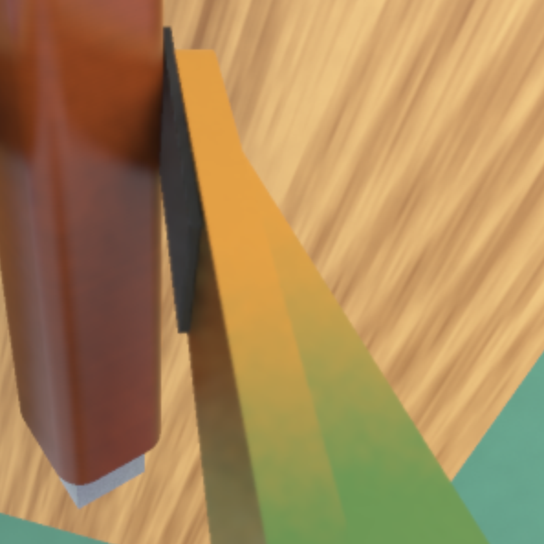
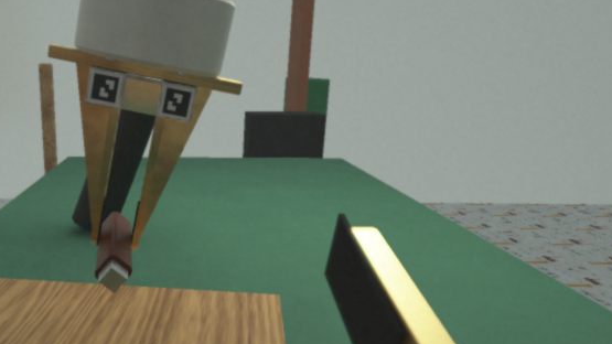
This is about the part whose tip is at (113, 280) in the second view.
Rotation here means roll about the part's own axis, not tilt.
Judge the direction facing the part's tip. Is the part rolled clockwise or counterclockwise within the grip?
clockwise
